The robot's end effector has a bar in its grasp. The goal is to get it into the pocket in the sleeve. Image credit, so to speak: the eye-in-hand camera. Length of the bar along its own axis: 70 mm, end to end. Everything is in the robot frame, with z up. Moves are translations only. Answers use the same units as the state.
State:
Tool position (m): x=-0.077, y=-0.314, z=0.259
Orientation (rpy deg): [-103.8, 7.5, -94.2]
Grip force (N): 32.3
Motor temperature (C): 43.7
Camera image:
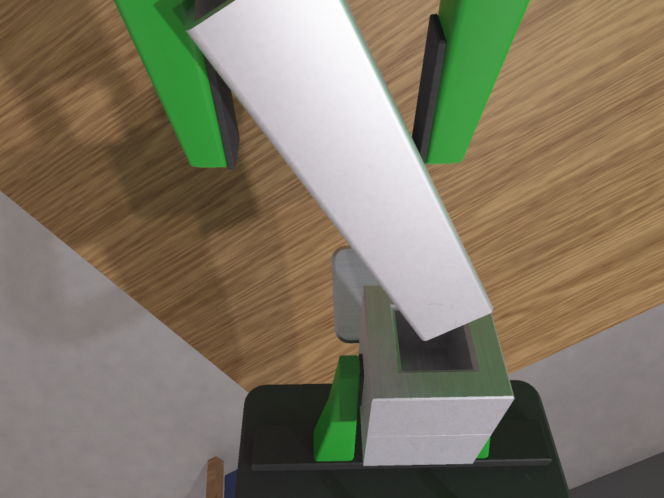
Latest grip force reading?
32.3 N
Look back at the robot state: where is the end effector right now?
x=-0.077, y=-0.314, z=0.259
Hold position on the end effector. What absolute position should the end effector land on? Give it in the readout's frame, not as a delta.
x=-0.077, y=-0.314, z=0.259
